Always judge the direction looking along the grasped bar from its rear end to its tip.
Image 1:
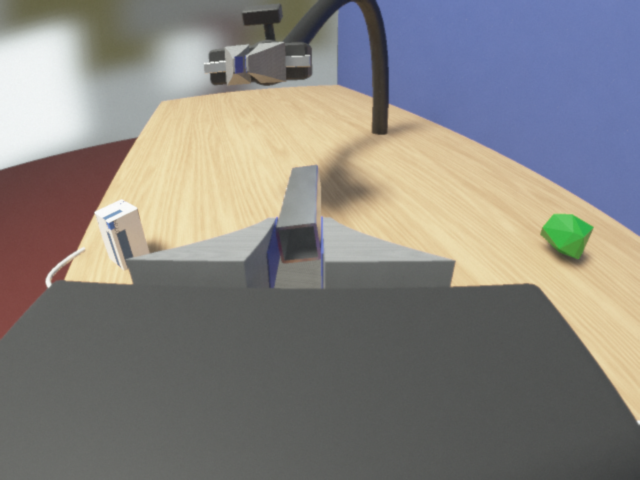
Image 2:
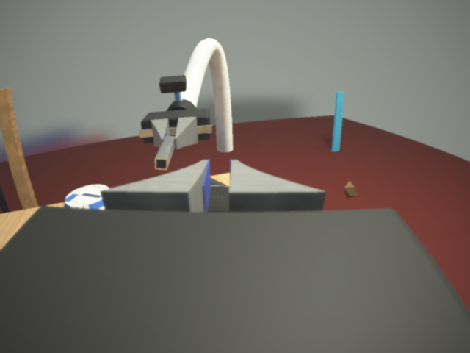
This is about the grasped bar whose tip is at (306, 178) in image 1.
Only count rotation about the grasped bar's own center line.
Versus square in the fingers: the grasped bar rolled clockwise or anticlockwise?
anticlockwise
